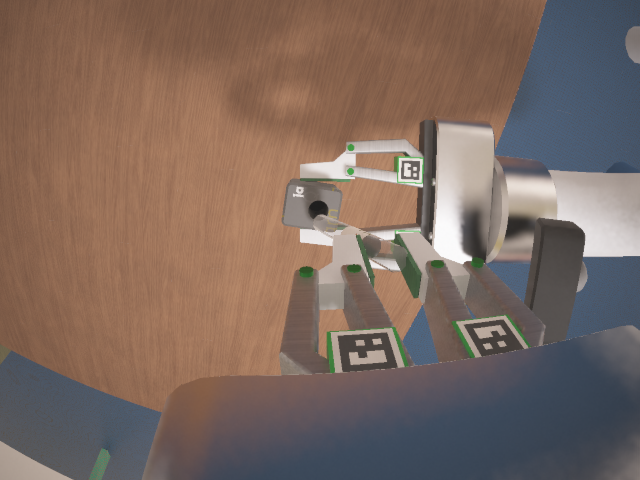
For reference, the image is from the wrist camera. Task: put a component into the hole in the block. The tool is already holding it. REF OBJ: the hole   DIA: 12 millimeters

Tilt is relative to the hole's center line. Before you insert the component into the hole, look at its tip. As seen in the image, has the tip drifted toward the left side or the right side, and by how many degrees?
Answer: The left side, 16 degrees

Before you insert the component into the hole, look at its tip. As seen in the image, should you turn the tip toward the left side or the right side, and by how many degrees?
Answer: The right side, 16 degrees

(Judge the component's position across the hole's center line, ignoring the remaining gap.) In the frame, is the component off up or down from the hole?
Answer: down

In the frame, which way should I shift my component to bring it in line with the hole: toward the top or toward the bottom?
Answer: top
